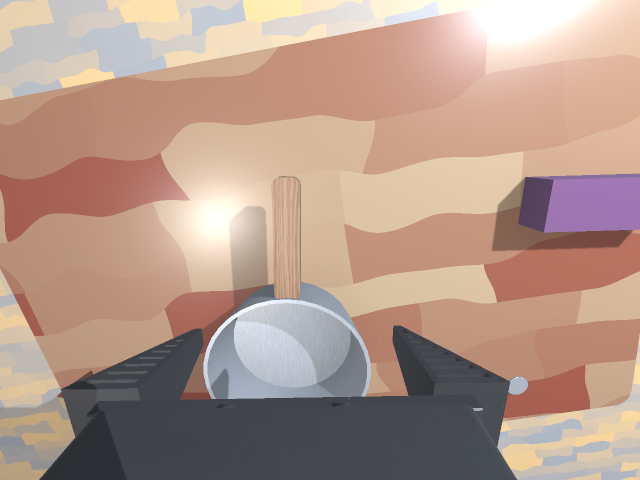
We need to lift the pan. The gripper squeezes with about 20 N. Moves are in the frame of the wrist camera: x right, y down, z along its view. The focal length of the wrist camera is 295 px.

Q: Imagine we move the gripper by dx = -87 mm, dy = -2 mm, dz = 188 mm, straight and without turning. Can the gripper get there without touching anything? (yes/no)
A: no

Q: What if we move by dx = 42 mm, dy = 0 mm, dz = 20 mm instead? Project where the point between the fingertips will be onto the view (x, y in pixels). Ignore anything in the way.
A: [378, 323]

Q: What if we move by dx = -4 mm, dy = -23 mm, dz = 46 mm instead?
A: [297, 275]

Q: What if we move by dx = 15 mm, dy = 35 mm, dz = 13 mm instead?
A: [328, 393]

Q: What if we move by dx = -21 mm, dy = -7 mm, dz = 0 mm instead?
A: [254, 320]

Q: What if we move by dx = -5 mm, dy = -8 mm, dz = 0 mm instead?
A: [287, 317]

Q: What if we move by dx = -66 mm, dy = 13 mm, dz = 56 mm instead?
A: [205, 327]

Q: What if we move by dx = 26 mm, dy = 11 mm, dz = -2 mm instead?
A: [353, 360]

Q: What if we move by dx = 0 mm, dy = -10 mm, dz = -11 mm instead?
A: [296, 319]
